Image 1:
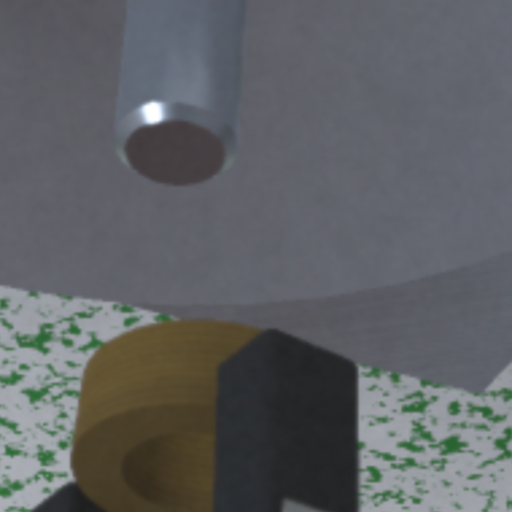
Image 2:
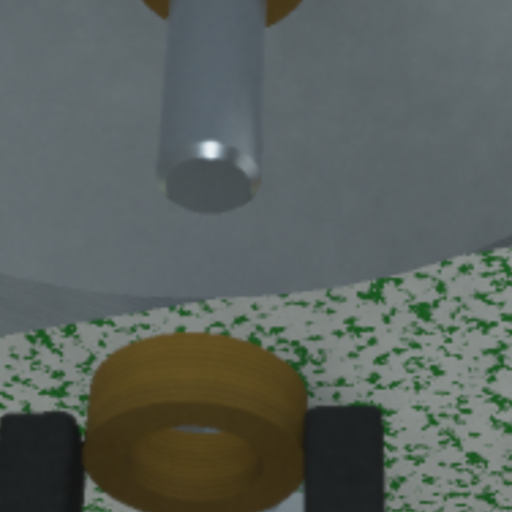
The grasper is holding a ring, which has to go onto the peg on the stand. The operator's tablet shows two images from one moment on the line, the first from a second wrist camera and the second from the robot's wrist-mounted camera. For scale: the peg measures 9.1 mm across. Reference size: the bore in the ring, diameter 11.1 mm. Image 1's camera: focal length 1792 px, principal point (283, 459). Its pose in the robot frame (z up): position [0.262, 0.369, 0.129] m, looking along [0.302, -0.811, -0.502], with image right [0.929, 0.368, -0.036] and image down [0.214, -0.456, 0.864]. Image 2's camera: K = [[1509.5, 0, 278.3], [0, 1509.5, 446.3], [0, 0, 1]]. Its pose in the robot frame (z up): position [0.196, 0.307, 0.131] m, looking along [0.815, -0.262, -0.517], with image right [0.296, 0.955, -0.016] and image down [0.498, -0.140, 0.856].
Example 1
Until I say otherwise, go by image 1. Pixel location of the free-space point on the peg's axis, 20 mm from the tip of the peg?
(155, 385)
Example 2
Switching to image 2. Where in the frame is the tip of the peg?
(208, 186)
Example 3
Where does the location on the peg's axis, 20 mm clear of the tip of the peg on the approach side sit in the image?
(198, 379)
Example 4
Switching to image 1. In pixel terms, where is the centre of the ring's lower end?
(212, 392)
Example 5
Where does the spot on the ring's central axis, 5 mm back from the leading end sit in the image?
(205, 453)
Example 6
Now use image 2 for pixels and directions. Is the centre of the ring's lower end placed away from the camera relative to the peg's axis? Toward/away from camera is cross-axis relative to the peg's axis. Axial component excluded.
yes
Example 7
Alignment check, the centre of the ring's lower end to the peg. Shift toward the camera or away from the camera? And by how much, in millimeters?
toward, 4.8 mm
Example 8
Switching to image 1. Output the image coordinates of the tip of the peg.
(175, 153)
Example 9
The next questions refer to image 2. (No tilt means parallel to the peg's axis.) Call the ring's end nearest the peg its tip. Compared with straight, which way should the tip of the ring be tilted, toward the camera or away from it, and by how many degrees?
Toward the camera, 2°
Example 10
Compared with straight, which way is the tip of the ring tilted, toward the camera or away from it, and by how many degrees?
Away from the camera, 2°
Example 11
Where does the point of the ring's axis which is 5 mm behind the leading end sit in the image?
(195, 446)
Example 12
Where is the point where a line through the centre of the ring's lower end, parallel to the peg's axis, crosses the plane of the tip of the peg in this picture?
(208, 222)
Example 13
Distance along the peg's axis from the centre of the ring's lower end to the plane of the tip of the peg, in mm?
18.4 mm
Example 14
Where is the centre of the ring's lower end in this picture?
(199, 395)
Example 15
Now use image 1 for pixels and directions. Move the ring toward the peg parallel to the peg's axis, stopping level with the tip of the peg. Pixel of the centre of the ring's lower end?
(225, 182)
